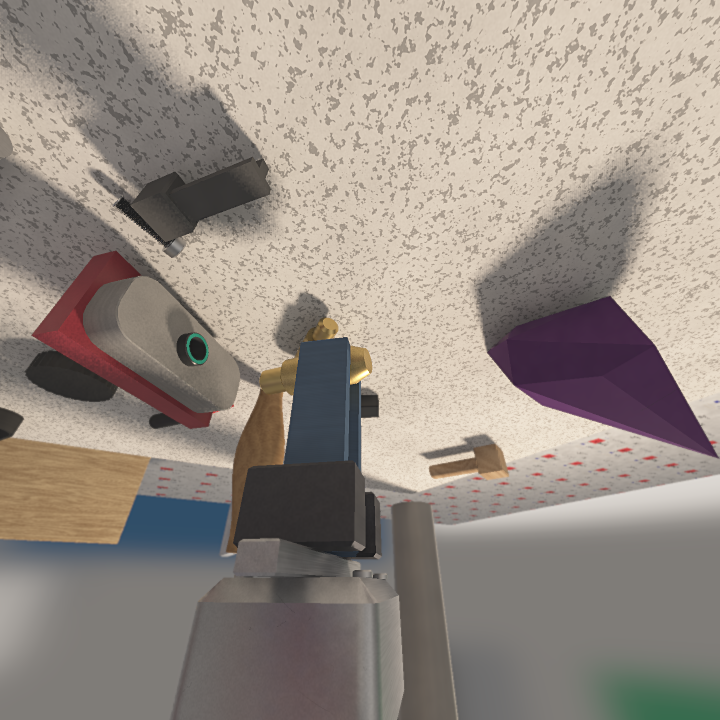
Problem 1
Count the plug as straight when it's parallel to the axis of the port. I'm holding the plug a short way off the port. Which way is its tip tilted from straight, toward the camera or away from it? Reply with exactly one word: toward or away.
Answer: away

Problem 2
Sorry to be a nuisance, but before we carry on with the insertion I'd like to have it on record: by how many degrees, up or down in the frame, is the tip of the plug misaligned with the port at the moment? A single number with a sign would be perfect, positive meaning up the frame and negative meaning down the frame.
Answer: -4°

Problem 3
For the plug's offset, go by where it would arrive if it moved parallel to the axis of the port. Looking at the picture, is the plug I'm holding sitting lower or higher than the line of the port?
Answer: lower

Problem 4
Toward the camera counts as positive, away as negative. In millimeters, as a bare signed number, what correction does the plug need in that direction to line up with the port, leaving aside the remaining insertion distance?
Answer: -2.5
